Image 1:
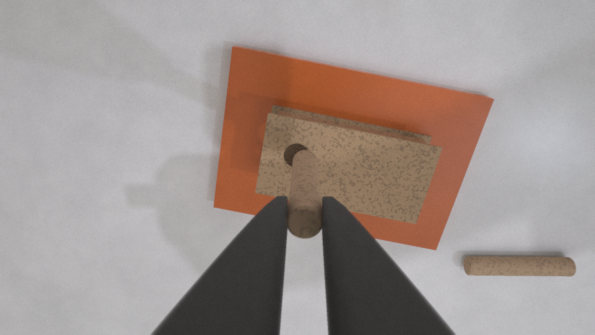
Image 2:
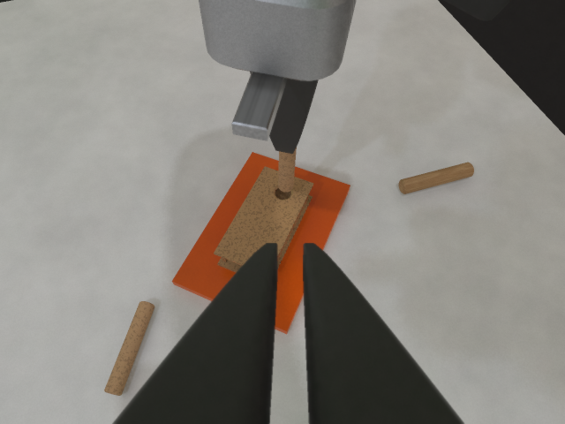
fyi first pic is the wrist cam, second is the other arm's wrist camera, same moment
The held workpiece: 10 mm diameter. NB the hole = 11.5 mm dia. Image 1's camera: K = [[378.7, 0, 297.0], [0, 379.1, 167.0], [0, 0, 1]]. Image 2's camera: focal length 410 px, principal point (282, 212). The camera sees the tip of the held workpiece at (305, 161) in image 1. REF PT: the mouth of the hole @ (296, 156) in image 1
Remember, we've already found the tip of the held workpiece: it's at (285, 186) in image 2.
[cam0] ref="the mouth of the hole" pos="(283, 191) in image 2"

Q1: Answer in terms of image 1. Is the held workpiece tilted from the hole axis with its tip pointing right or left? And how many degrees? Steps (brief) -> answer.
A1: Tip at (305, 161)
50 mm back along its center line: (304, 216)
If it were straight, that would be at (298, 223)
The difference has a component of 5.2 px right
At about 3.55 px/mm, that's 5.2 / 3.55 = 1.5 mm
Its rear end leans asin(1.5 / 50) = 2° that way, so its tip points left
Answer: 2° left

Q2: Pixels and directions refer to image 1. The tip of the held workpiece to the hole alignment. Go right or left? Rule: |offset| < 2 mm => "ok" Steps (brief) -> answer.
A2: Tip at (305, 161), hole at (296, 156)
Gap along the axis ≈ 13.3 mm
Pushed straight in, it lands at (306, 150)
Its miss has a component of 8.9 px right
Scale that way ≈ 2.28 px/mm
Offset = 8.9 / 2.28 = 3.9 mm
Answer: Left

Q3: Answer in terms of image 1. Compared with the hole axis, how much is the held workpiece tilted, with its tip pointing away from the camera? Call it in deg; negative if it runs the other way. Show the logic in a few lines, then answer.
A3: Tip at (305, 161)
50 mm back along its center line: (304, 216)
If it were straight, that would be at (298, 223)
The difference has a component of 7.1 px towards the camera
At about 3.13 px/mm, that's 7.1 / 3.13 = 2.3 mm
Its rear end leans asin(2.3 / 50) = 3° that way, so its tip points away from the camera
Answer: 3

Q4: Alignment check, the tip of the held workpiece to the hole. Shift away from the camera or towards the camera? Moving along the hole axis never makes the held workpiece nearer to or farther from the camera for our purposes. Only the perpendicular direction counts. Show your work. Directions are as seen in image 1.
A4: Image 1: tip at (305, 161), hole at (296, 156)
Image 2: tip at (285, 186), hole at (283, 191)
Let g be the gap along the axis, d the offset away from image 1's camera, and s the offset to the right in image 1
s ≈ 3.9 mm
In image 1 it looks 1.3 mm out along the axis: 0.34 g + 0.94 d - 0.03 s = 1.3
In image 2 it looks 3.7 mm out along the axis: 0.57 g + 0.29 d - 0.76 s = 3.7
Solving: g = 13.4 mm, d = -3.3 mm
Answer: Away

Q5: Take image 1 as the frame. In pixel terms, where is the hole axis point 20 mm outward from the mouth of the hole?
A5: (293, 173)

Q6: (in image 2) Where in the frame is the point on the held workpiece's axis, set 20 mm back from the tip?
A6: (286, 168)

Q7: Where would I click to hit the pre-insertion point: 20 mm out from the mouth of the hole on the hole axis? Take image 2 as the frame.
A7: (282, 174)

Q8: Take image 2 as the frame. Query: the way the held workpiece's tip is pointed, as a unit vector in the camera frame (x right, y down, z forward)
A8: [-0.02, 0.50, 0.87]

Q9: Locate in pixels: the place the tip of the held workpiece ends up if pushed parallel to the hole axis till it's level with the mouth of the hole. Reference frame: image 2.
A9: (285, 197)
